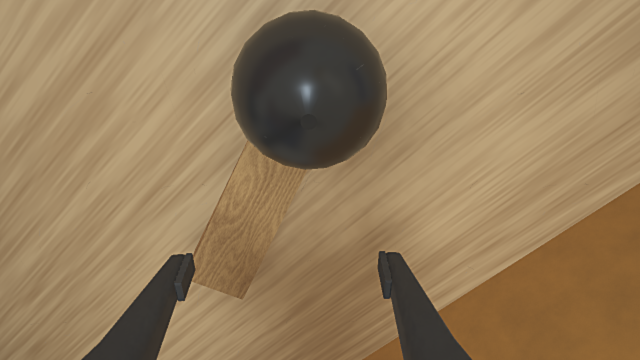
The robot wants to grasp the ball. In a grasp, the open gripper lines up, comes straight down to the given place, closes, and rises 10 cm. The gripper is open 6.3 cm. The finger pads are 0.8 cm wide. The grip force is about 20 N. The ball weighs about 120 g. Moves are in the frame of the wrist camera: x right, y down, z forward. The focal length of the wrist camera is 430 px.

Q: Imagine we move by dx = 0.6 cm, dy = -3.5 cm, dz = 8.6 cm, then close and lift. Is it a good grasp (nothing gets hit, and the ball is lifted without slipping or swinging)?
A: No.
